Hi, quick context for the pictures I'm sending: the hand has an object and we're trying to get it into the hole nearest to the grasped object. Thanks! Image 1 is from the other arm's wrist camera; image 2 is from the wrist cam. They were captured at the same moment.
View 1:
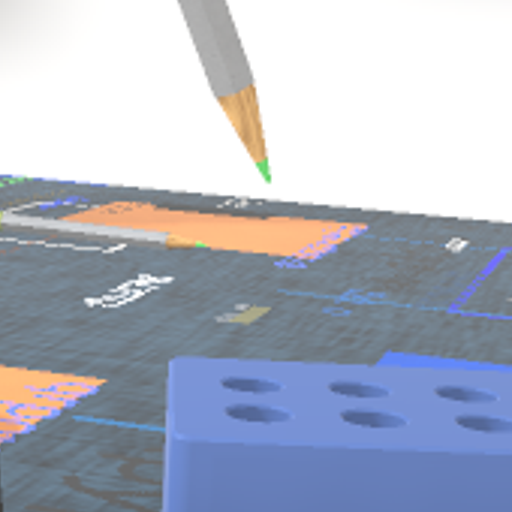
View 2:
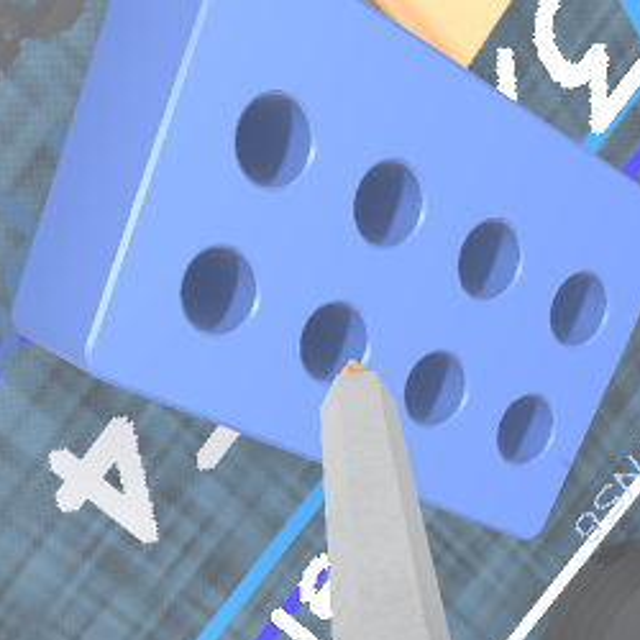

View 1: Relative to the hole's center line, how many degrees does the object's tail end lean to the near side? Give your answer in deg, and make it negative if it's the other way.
17
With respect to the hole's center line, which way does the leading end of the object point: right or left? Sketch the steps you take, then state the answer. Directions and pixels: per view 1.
Leading end at x=269, y=182
20 mm back along its center line: x=226, y=68
If it were straight, that would be at x=277, y=54
The difference has a component of 49.2 px left
At about 6.33 px/mm, that's 49.2 / 6.33 = 7.8 mm
Its tail end leans asin(7.8 / 20) = 23° that way, so its leading end points right
So: right
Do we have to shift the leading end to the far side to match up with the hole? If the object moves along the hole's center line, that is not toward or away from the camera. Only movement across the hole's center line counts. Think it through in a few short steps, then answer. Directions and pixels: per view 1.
View 1: leading end at x=269, y=182, hole at x=259, y=412
View 2: leading end at x=351, y=363, hole at x=221, y=292
Let g be the gap along the axis, d the offset away from view 1's camera, and s the offset to the right in view 1
s ≈ -0.9 mm
In view 1 it looks 37.7 mm out along the axis: 0.97 g + 0.26 d = 37.7
In view 2 it looks 2.6 mm across the axis (down is positive): -0.99 d + 0.16 s = 2.6
Solving: g = 39.6 mm, d = -2.8 mm
So: yes
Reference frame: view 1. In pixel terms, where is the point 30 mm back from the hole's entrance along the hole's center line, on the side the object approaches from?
x=270, y=240
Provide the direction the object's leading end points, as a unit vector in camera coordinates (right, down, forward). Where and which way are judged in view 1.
[0.35, 0.76, 0.55]
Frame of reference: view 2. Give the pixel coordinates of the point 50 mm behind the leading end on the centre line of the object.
x=374, y=522
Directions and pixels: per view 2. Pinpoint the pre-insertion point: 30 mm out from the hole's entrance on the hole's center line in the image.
x=327, y=328
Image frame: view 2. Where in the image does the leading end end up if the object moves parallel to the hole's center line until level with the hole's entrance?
x=207, y=308
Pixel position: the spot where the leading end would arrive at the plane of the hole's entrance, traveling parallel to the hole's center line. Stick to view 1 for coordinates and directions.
x=253, y=416
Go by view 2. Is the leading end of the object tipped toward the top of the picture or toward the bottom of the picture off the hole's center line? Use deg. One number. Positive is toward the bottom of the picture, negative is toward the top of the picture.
-12
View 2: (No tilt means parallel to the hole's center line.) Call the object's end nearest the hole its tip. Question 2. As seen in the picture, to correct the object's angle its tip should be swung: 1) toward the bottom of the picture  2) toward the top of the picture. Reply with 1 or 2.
1
